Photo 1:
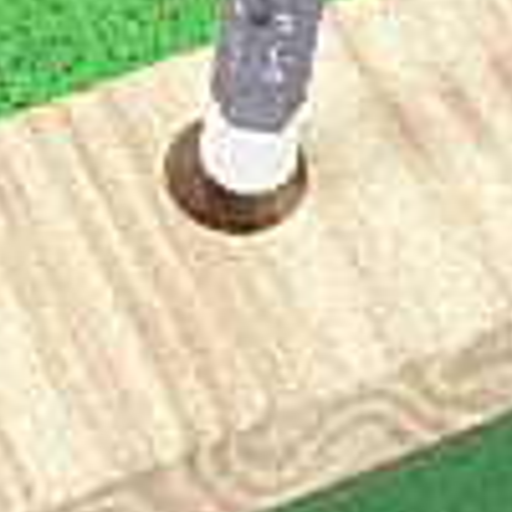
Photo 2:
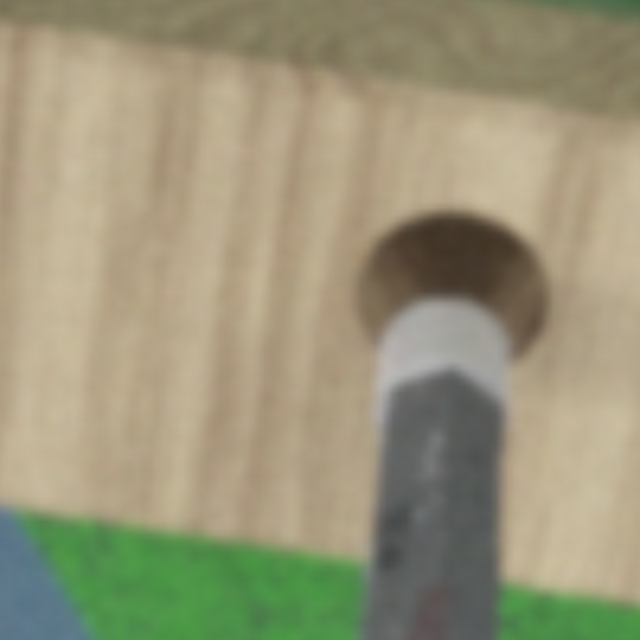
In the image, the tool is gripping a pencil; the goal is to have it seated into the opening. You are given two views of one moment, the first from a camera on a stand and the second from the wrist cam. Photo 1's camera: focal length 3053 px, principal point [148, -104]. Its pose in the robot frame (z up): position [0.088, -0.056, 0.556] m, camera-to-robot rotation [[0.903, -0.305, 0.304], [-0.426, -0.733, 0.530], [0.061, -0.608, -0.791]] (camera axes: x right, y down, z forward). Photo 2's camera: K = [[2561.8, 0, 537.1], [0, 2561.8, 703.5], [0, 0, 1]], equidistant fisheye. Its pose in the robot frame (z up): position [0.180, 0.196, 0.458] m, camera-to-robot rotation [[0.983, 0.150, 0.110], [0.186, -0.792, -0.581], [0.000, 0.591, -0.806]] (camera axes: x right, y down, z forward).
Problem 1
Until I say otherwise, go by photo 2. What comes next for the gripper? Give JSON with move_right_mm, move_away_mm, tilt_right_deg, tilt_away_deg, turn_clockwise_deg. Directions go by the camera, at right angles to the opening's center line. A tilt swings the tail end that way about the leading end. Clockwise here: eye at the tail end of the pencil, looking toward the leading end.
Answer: {"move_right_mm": 0.3, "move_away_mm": -1.9, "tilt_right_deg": 0, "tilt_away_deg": 0, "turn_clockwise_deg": 0}
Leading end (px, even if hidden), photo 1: [247, 156]
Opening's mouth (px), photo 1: [236, 172]
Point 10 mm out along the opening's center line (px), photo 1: [243, 123]
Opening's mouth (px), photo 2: [452, 297]
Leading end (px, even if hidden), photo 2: [446, 350]
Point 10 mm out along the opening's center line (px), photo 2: [449, 354]
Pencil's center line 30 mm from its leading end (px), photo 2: [433, 549]
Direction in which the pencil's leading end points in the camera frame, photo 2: [0.00, -0.59, 0.81]
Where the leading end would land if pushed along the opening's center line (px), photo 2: [448, 317]
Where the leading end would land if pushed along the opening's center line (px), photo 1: [243, 185]
